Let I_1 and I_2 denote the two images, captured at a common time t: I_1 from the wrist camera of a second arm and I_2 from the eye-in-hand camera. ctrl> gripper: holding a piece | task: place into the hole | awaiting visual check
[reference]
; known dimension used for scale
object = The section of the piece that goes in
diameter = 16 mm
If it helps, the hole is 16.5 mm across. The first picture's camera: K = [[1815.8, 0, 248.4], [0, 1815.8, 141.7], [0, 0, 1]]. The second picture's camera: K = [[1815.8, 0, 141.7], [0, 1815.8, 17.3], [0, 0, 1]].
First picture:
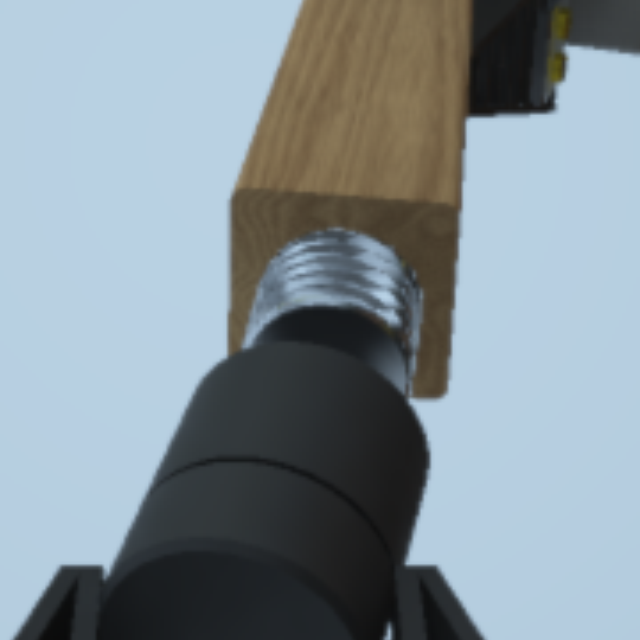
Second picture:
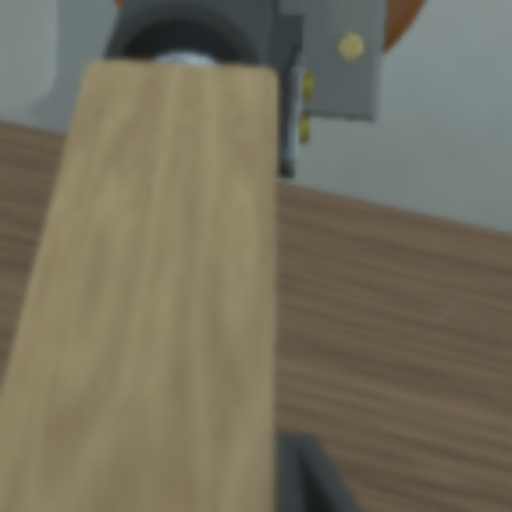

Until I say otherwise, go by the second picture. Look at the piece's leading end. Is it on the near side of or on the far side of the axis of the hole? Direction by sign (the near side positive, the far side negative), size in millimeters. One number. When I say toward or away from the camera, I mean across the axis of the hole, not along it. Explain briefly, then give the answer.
The second picture: tip at (183, 112), hole at (180, 76)
The first picture: tip at (325, 374), hole at (306, 446)
Let g be the gap along the axis, d the offset away from the second picture's camera, and s the offset to the right in the second picture
s ≈ 1.3 mm
In the second picture it looks 4.1 mm out along the axis: 0.43 g + 0.9 d - 0.01 s = 4.1
In the first picture it looks 6.5 mm out along the axis: 0.64 g + 0.33 d - 0.7 s = 6.5
Solving: g = 12.2 mm, d = -1.3 mm
Answer: +1.3
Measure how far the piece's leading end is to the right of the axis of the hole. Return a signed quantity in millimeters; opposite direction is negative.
+1.3
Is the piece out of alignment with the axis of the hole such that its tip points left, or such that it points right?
Left
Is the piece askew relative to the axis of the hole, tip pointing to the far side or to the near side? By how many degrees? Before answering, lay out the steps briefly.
If it were straight, the piece would be seen about 26° from end-on
It's seen about 20° from end-on
Its tail end leans 26 - 20 = 6° to the near side, so its tip points to the far side
Answer: Far side, 6°
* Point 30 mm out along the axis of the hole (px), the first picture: (374, 259)
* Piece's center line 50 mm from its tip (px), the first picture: (370, 140)
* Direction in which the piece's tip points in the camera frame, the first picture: [-0.14, 0.42, -0.90]
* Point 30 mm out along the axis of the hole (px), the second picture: (153, 186)
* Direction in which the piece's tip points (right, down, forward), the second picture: [0.06, -0.29, 0.96]
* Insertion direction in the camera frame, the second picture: [0.12, -0.39, 0.91]
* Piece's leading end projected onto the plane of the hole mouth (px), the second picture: (193, 70)
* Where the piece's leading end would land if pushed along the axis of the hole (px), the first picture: (294, 459)
